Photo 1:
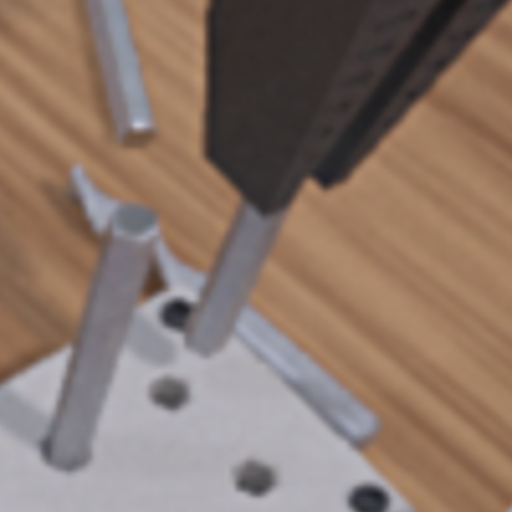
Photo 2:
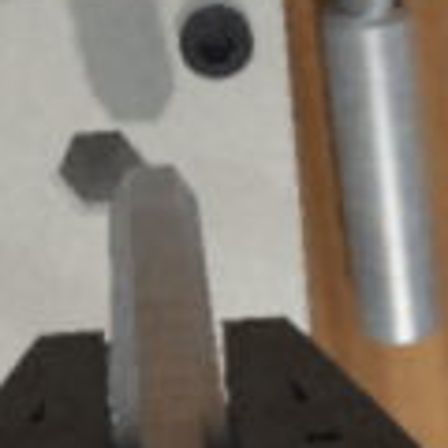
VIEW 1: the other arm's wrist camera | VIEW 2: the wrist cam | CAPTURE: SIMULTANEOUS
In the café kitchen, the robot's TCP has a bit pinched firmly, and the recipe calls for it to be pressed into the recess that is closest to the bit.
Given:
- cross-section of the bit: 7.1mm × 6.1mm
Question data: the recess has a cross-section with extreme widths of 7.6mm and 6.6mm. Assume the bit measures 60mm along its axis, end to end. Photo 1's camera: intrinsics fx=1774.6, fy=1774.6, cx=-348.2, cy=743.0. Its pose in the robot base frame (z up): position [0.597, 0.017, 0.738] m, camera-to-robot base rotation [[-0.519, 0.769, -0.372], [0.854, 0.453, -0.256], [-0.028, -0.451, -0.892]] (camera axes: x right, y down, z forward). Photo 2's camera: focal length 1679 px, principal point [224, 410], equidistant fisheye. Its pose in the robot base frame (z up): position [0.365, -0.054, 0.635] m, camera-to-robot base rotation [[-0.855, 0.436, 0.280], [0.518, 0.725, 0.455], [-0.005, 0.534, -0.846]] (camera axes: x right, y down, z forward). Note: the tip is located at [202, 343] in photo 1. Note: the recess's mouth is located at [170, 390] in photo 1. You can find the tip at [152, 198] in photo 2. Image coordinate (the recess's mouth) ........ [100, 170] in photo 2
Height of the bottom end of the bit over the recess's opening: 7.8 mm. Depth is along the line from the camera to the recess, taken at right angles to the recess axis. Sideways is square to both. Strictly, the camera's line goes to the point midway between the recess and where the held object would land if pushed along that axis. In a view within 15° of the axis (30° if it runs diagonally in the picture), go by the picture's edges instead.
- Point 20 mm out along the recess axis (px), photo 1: [200, 306]
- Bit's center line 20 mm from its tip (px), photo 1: [244, 251]
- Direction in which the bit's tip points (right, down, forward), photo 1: [-0.04, 0.48, 0.88]
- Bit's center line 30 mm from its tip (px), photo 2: [168, 398]
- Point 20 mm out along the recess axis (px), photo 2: [82, 282]
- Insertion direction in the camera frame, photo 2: [0.00, -0.53, 0.85]
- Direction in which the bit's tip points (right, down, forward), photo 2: [-0.07, -0.53, 0.84]
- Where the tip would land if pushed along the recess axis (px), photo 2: [156, 159]
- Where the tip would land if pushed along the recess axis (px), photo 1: [190, 374]
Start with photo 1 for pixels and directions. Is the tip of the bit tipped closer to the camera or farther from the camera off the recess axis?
Closer
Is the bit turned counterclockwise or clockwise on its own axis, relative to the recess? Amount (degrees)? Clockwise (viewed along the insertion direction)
Clockwise, 3 degrees
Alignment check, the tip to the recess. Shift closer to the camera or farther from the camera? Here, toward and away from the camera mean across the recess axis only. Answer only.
Closer
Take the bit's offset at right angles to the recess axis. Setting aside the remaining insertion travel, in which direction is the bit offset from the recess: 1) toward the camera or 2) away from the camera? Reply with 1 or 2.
2
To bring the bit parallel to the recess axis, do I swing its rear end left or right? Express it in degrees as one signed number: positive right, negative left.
-3
